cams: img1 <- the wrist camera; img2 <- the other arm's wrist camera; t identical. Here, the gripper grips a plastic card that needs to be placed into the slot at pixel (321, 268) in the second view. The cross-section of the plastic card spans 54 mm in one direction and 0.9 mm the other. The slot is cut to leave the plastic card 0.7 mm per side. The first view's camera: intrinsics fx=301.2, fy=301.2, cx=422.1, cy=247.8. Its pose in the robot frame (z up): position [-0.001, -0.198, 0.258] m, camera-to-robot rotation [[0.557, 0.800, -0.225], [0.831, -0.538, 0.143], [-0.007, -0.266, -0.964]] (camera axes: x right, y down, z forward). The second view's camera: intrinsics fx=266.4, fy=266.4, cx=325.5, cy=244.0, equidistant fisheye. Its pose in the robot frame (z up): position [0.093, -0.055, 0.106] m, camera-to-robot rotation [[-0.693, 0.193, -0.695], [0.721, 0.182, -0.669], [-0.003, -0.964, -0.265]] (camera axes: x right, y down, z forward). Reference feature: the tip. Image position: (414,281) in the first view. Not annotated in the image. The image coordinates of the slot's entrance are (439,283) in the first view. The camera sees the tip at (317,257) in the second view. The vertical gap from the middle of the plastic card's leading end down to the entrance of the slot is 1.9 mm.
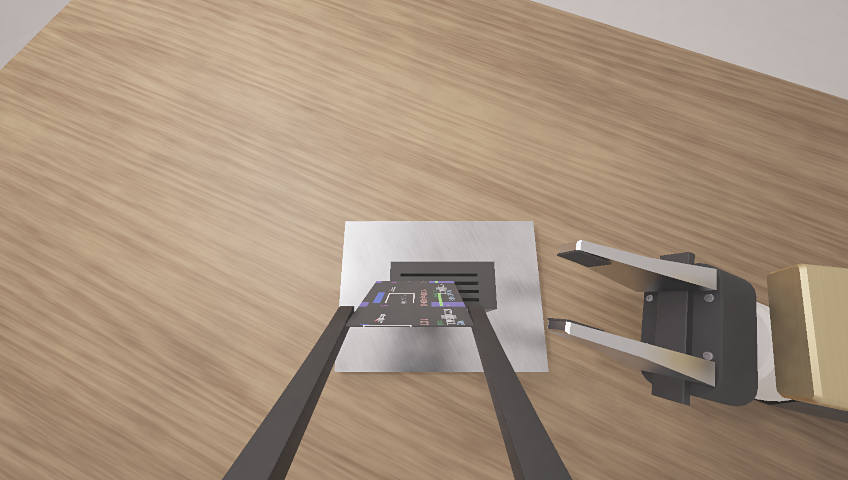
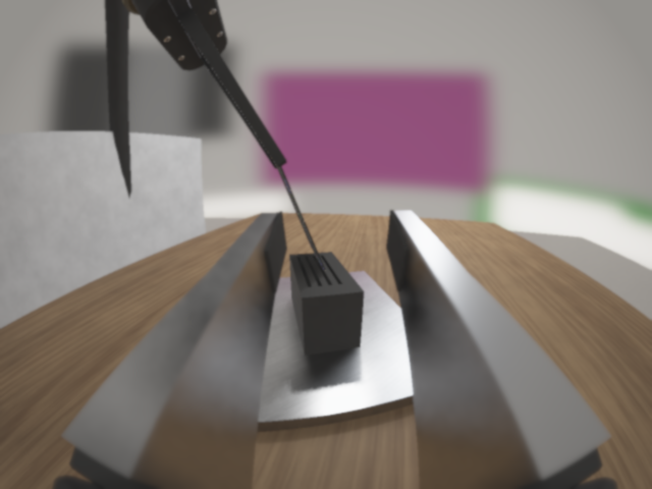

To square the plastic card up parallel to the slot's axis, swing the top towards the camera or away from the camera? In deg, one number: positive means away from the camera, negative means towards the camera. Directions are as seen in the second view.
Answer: 5

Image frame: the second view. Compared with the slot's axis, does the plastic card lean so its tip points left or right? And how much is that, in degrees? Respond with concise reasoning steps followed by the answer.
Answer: Tip at (317,257)
50 mm back along its center line: (289,192)
If it were straight, that would be at (316,186)
The difference has a component of 27.0 px left
At about 1.5 px/mm, that's 27.0 / 1.5 = 18.0 mm
Its top leans asin(18.0 / 50) = 21° that way, so its tip points right
Answer: 21 degrees right

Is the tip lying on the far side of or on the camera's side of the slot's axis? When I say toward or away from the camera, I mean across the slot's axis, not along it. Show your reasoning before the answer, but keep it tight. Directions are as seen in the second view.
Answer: Tip at (317,257), slot at (321,268)
Gap along the axis ≈ 1.9 mm
Pushed straight in, it lands at (317,260)
Its miss has a component of 8.3 px away from the camera
Scale that way ≈ 0.49 px/mm
Offset = 8.3 / 0.49 = 16.9 mm
Answer: far side

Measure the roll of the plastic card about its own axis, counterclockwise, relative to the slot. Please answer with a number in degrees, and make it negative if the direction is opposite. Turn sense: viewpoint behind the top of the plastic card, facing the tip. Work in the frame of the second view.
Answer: 0
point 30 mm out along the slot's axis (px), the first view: (441,275)
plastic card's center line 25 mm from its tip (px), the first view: (413,290)
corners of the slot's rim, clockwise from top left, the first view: (400,281), (478,281), (478,284), (400,284)
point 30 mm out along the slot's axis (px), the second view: (320,223)
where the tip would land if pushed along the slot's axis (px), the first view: (415,281)
